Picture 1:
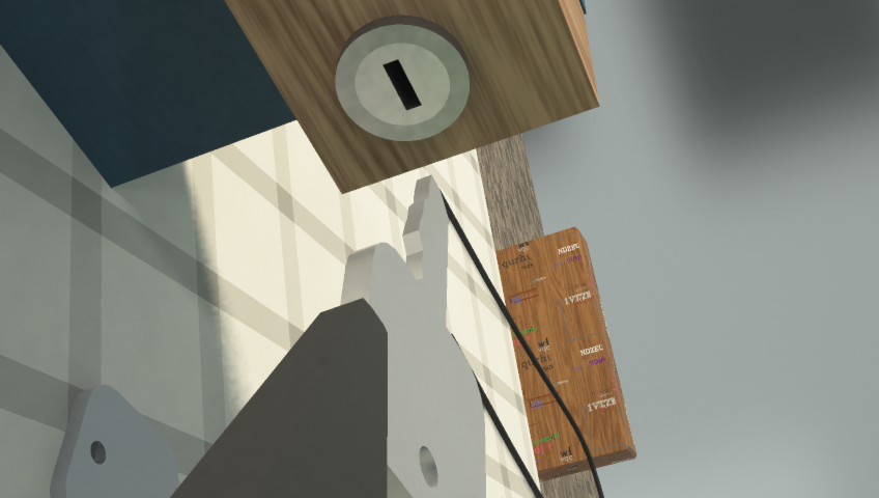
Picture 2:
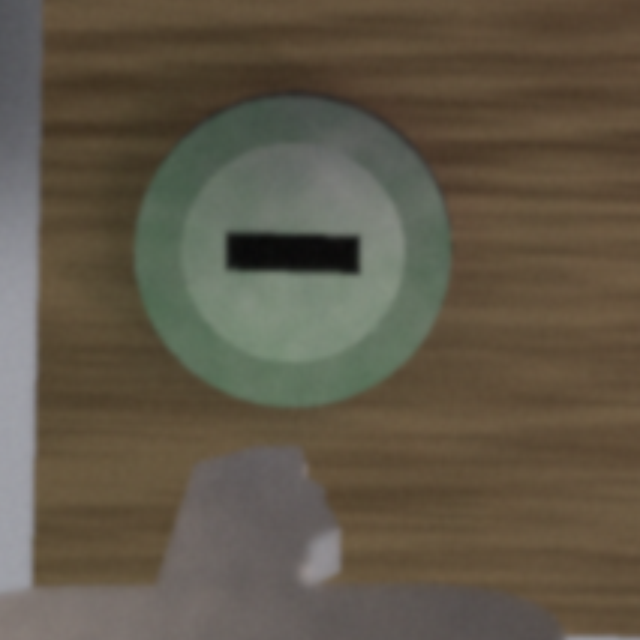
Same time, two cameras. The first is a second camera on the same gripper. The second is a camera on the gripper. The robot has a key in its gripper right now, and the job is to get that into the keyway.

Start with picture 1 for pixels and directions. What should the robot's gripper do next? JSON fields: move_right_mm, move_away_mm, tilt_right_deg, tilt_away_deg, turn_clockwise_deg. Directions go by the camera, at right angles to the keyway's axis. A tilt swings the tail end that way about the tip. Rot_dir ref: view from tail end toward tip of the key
{"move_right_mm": -4.4, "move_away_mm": 3.3, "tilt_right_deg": 0, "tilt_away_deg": 0, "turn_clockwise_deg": 2}
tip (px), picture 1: x=428, y=184
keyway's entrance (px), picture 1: x=402, y=85
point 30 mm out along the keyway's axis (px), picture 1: x=390, y=210
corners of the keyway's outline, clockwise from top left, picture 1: x=382, y=64, x=398, y=58, x=422, y=105, x=406, y=110
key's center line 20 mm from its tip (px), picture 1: x=422, y=292
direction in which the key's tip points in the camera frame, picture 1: [0.02, -0.64, 0.77]
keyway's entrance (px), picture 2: x=293, y=252
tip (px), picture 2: x=277, y=466
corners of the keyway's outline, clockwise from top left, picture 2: x=226, y=230, x=361, y=234, x=359, y=274, x=225, y=270
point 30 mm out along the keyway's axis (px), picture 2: x=261, y=372
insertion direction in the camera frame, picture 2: [-0.02, -0.09, 1.00]
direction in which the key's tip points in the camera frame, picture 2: [-0.02, -0.09, 1.00]
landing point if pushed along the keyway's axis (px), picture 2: x=304, y=338
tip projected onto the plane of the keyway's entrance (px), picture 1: x=433, y=68
